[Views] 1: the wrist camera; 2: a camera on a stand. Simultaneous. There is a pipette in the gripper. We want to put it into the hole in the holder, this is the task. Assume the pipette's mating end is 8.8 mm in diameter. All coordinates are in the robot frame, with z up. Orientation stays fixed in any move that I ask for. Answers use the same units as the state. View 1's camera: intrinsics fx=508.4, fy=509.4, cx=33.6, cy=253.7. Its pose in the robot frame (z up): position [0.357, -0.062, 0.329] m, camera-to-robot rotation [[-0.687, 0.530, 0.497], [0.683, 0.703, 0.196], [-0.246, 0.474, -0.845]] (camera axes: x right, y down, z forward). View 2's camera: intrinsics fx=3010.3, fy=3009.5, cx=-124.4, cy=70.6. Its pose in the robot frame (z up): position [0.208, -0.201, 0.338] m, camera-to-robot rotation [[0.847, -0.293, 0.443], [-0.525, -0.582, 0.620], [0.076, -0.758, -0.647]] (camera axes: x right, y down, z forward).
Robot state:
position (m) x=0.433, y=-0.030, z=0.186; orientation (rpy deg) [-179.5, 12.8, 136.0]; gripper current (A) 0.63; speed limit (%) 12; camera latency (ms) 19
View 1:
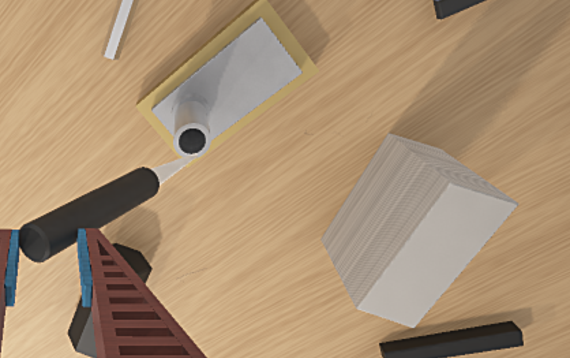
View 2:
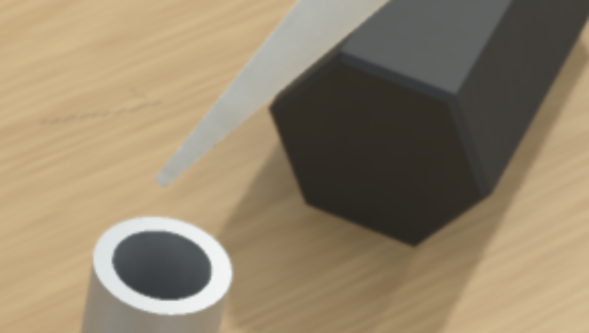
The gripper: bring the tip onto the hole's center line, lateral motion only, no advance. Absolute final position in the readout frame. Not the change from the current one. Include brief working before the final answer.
Now at x=0.433, y=-0.030, z=0.186
Move by x=-0.001, y=-0.004, z=0.000
x: 0.433 - 0.001 = 0.432
y: -0.030 - 0.004 = -0.034
z: 0.186 + 0.000 = 0.186
=> x=0.432, y=-0.034, z=0.186
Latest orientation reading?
[-179.5, 12.8, 136.0]
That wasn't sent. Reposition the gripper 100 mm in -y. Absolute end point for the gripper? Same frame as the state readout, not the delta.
x=0.433, y=-0.130, z=0.186
